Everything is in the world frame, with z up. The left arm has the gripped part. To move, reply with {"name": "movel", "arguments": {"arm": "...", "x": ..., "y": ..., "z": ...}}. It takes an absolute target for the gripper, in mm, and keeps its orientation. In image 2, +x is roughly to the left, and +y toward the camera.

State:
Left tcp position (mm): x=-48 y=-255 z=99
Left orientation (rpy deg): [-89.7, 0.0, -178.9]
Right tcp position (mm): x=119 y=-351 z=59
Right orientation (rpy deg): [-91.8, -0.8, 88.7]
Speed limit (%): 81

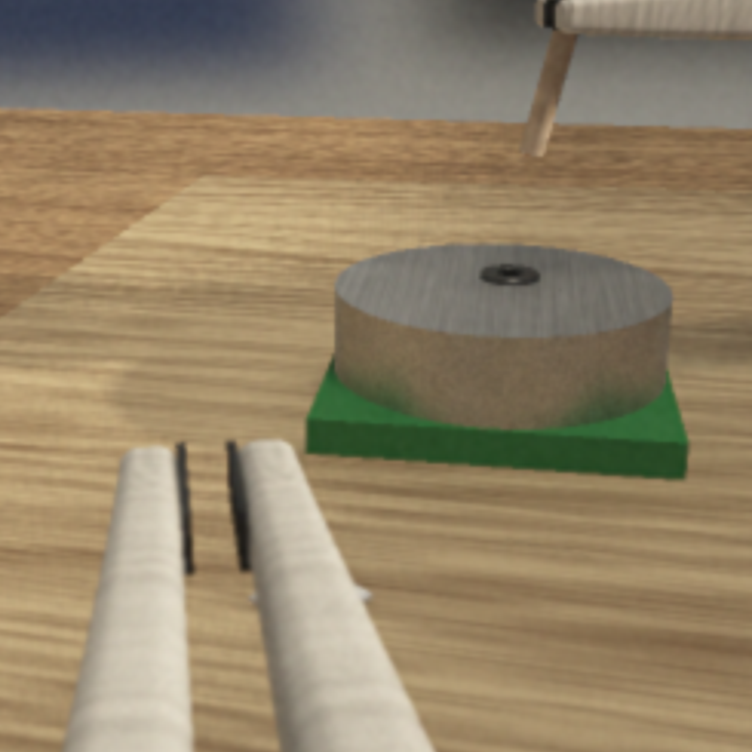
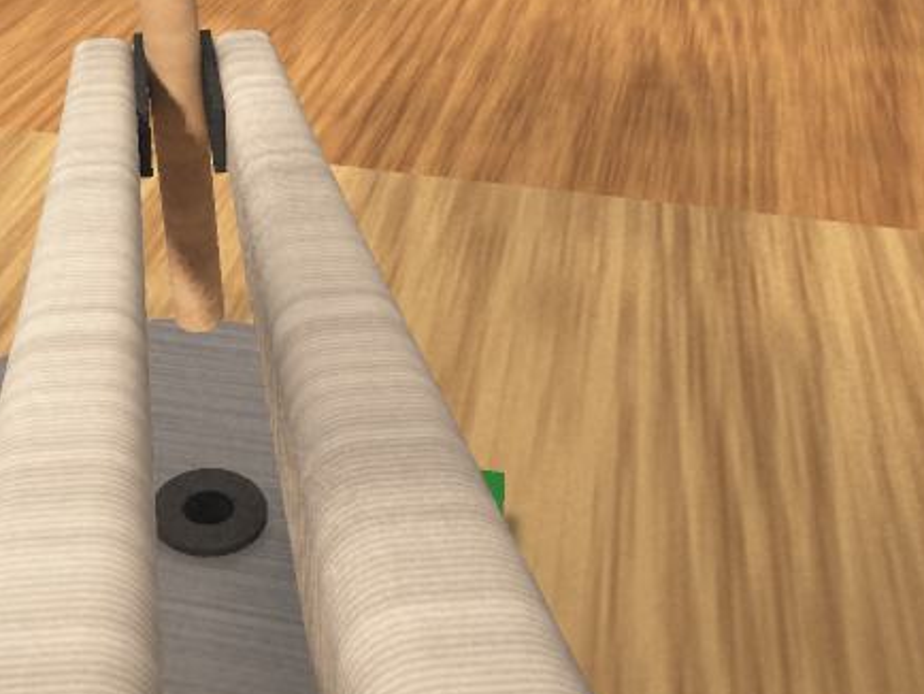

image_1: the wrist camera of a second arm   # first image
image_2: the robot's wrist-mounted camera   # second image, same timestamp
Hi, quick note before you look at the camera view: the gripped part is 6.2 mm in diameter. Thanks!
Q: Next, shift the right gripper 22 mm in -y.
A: {"name": "movel", "arguments": {"arm": "right", "x": 119, "y": -373, "z": 59}}
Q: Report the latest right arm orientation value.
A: [-91.8, -0.8, 88.7]
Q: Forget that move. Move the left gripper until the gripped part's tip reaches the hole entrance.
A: {"name": "movel", "arguments": {"arm": "left", "x": -48, "y": -259, "z": 68}}
